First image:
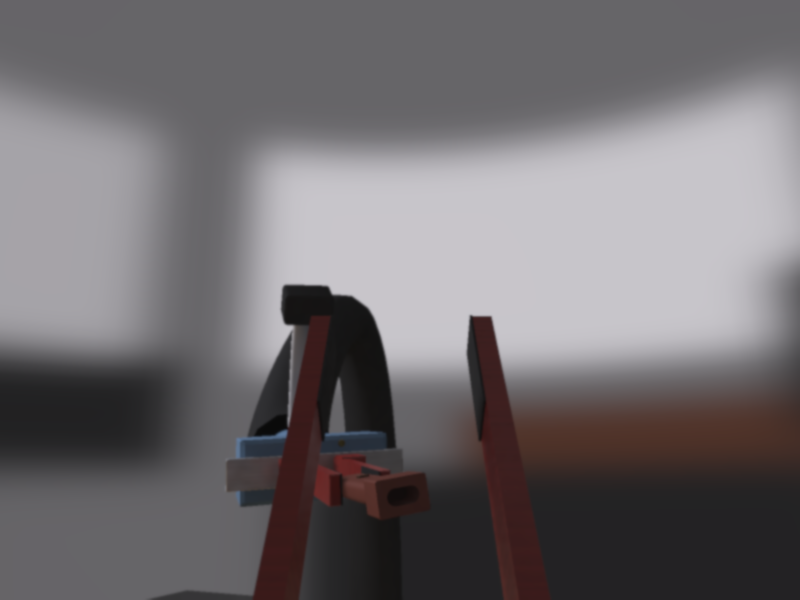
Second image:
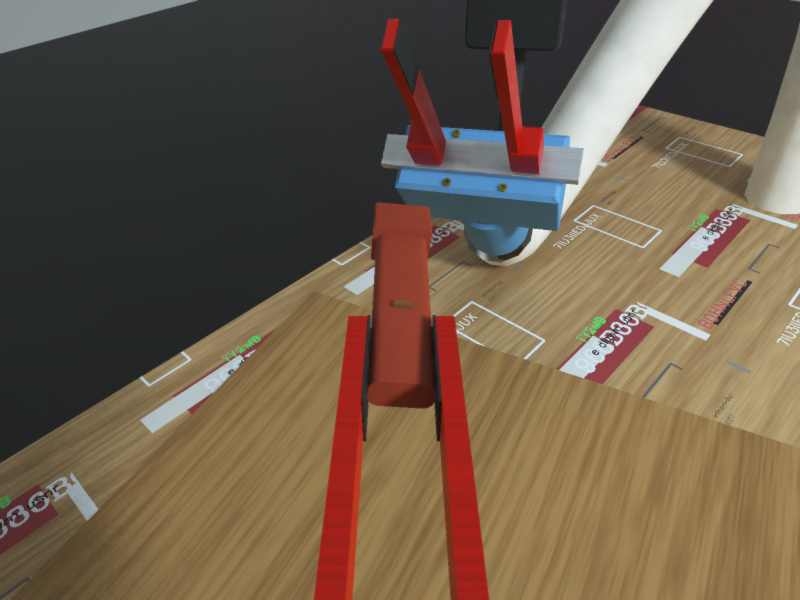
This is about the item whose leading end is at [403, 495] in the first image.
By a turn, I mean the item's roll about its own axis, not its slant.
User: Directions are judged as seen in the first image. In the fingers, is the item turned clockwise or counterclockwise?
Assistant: Counterclockwise
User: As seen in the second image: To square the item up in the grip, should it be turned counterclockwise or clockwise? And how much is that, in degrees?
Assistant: 5° counterclockwise
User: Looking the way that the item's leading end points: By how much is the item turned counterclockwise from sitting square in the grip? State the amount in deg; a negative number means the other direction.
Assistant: -5
